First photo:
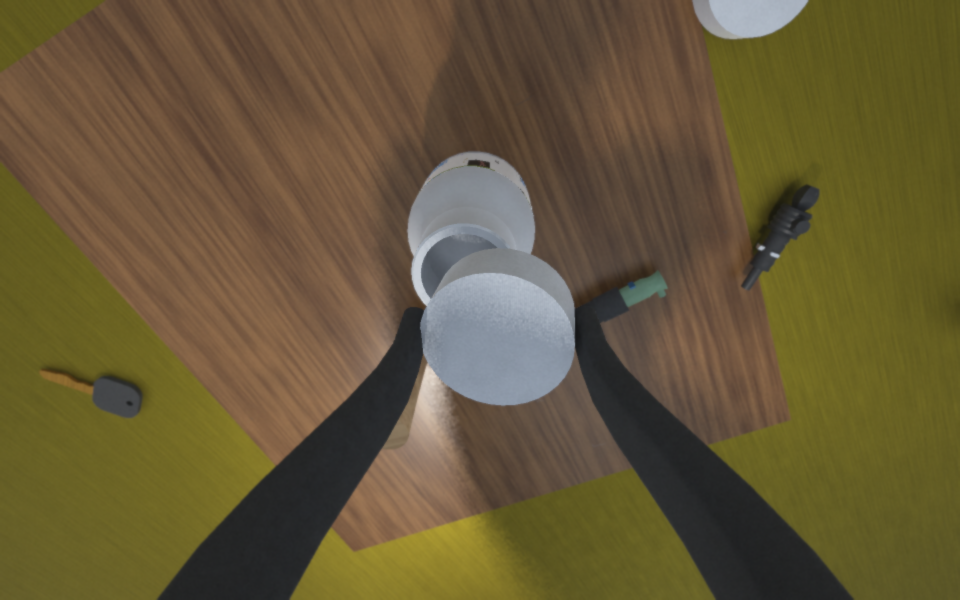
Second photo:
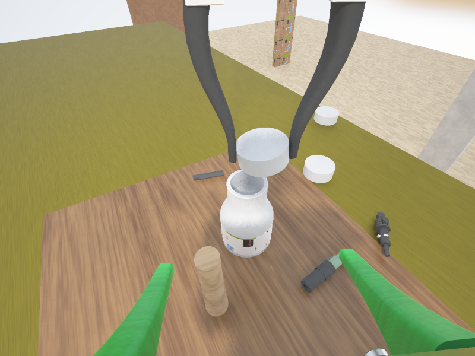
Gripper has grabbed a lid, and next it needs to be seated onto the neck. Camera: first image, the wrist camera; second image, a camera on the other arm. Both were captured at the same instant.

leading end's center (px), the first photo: [503, 313]
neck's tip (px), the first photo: [464, 276]
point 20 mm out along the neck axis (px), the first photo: [460, 303]
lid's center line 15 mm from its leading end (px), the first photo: [496, 341]
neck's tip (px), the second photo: [247, 182]
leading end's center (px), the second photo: [263, 159]
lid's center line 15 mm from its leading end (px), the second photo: [261, 144]
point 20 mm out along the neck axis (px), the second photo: [247, 165]
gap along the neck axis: 26 mm
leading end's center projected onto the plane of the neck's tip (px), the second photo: [261, 181]
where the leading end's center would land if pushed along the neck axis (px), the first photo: [502, 276]
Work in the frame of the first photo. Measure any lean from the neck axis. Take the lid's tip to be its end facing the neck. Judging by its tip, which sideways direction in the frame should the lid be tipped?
Left
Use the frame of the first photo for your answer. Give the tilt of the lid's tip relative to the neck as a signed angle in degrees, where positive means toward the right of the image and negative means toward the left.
+8°
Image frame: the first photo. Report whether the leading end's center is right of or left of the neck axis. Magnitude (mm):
right, 13 mm
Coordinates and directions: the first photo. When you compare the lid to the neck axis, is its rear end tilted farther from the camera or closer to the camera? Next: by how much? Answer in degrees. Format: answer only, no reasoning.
farther, 2°
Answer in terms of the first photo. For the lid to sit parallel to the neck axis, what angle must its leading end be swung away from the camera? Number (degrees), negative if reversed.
+2
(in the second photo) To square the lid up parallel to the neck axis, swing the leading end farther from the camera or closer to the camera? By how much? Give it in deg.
closer, 2°
